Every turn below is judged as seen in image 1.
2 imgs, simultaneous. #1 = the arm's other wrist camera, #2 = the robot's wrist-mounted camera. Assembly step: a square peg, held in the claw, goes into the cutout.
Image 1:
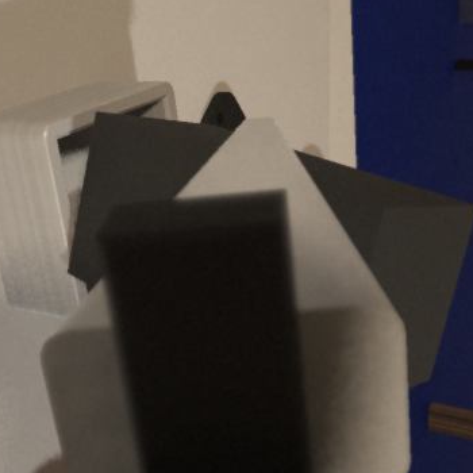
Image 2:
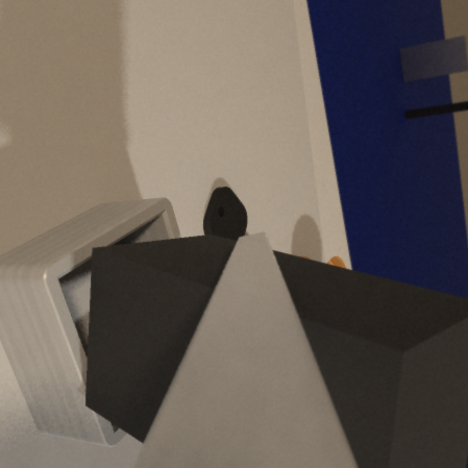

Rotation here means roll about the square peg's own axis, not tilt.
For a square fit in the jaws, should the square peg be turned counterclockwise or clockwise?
Counterclockwise
